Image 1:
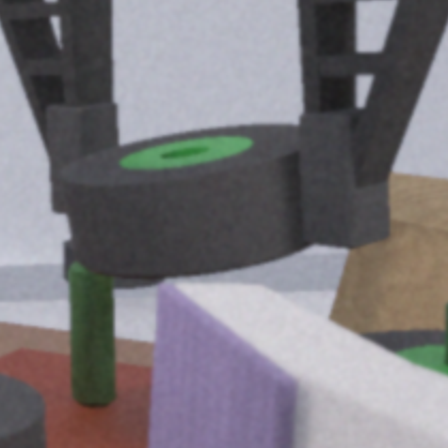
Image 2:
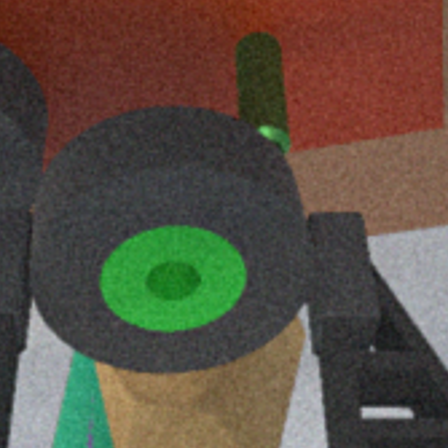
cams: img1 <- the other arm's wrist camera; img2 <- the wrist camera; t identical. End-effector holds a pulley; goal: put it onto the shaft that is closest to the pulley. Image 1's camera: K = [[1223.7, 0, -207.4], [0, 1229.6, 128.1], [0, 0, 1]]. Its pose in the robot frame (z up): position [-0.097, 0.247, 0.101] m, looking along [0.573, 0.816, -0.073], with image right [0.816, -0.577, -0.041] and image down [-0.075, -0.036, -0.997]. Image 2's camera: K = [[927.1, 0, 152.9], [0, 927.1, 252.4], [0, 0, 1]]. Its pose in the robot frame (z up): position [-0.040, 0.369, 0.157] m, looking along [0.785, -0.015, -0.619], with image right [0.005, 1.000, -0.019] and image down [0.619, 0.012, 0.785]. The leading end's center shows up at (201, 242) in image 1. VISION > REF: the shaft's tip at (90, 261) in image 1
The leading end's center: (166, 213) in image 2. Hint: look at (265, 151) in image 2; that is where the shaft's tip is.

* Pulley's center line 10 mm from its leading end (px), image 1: (190, 181)
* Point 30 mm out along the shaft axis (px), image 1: (86, 78)
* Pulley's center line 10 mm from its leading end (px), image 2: (170, 258)
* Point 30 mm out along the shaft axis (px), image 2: (279, 324)
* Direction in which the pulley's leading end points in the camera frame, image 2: [-0.05, -0.68, 0.74]
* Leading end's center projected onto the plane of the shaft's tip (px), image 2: (166, 196)
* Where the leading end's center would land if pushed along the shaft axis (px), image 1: (201, 263)
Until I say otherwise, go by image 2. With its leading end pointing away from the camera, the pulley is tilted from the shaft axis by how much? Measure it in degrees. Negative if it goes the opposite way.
9
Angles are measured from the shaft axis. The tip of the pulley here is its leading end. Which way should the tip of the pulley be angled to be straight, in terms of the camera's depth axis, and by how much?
Toward the camera, 9°
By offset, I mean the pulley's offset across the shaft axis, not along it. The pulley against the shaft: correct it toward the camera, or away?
toward the camera
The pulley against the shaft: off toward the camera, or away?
away
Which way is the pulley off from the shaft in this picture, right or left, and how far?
Left, 14.9 mm
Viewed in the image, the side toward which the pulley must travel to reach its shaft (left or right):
Right
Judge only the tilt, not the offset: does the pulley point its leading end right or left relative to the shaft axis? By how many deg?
5° left
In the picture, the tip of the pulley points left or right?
left
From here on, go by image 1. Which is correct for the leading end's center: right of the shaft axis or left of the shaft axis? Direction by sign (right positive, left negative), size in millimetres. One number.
17.3
